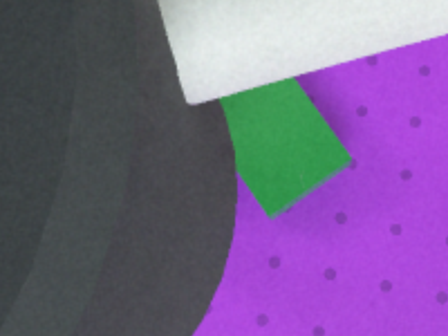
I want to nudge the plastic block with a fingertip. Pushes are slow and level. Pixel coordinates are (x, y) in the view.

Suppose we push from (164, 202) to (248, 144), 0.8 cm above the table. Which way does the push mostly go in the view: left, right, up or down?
right

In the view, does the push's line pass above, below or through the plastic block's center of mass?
Through it

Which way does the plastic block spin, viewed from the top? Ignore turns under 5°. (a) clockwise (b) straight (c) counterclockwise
b
